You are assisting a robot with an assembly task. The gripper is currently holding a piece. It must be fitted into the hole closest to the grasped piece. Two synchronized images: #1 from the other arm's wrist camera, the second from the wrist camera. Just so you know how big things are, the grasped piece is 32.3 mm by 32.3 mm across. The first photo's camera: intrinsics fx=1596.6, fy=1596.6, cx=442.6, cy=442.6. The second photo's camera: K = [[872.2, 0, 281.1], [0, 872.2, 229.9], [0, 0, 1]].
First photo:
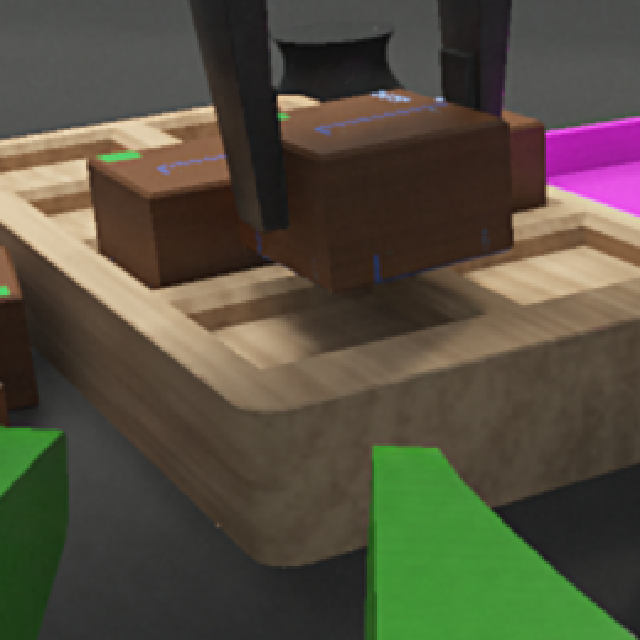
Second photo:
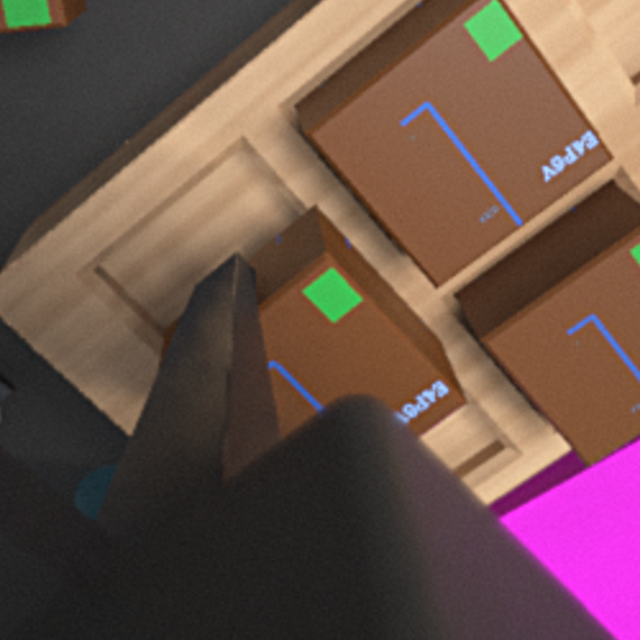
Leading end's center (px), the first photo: (374, 249)
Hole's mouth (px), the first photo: (321, 308)
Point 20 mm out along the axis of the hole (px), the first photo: (310, 181)
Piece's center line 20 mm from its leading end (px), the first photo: (364, 125)
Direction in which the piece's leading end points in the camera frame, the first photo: [0.06, 0.91, 0.41]
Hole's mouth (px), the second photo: (230, 284)
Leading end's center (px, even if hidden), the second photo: (304, 331)
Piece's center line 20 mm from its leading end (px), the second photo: (312, 396)
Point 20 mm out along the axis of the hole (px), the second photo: (229, 341)
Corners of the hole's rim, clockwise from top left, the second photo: (90, 275), (241, 151), (367, 293), (221, 402)
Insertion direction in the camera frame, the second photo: [-0.04, -0.37, 0.93]
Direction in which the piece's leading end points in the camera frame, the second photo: [-0.04, -0.36, 0.93]
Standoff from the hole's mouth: 5.7 mm
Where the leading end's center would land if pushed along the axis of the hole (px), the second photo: (301, 315)
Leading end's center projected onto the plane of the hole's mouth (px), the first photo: (377, 283)
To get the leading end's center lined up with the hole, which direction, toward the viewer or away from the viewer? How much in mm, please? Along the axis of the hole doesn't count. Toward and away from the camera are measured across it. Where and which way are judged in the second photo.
Toward, 6.8 mm
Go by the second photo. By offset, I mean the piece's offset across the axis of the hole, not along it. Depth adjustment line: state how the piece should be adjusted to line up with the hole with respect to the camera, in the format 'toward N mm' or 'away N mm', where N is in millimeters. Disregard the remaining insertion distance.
toward 6.8 mm
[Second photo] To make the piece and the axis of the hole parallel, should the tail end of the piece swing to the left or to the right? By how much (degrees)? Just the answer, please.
0°
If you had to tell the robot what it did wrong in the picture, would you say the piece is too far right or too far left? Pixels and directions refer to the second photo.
I'd say it's too far right.
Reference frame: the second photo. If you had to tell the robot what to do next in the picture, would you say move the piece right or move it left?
I'd say move it left.
